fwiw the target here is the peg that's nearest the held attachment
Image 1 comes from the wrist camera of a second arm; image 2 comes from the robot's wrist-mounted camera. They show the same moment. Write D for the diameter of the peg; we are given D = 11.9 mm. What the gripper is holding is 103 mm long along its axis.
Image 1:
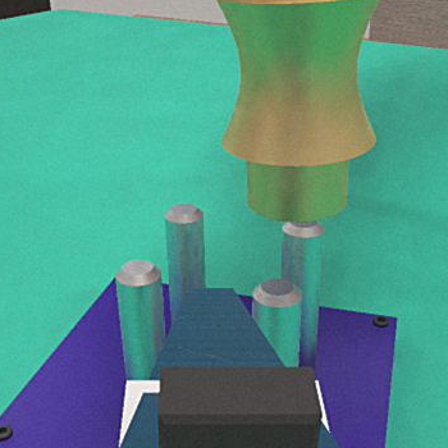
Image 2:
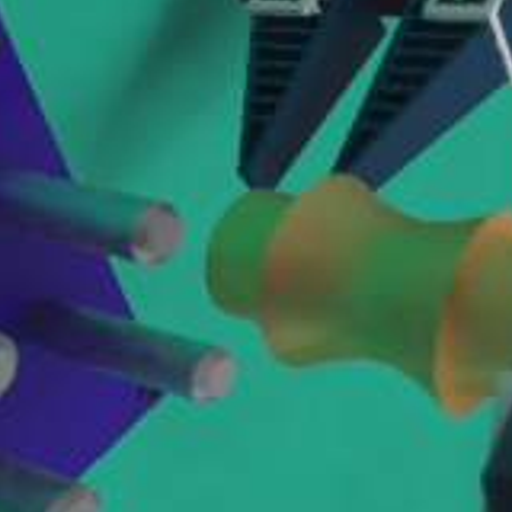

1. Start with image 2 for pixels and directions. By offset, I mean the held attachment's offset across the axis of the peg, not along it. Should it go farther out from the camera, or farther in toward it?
Farther out from the camera, 4 mm.
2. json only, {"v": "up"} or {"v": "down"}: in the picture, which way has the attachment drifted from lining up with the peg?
{"v": "up"}
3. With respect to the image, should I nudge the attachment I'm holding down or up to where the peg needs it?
down
